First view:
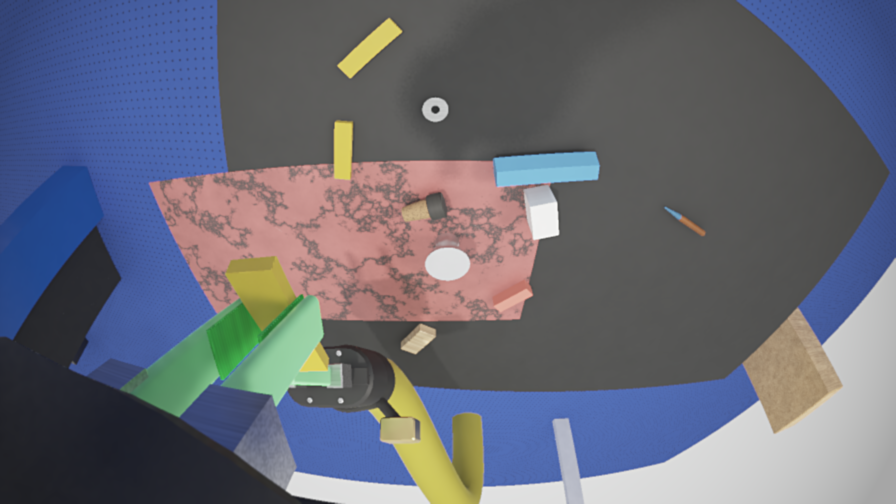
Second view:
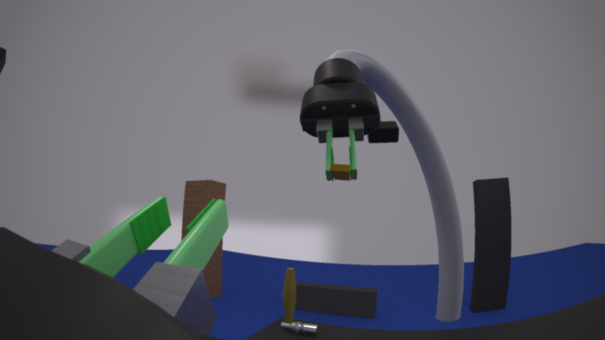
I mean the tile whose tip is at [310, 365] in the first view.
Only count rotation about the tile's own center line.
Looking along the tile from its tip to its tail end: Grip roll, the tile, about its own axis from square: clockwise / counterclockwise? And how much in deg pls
7° clockwise
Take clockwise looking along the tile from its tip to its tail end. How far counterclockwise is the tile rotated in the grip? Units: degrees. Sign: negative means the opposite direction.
-7
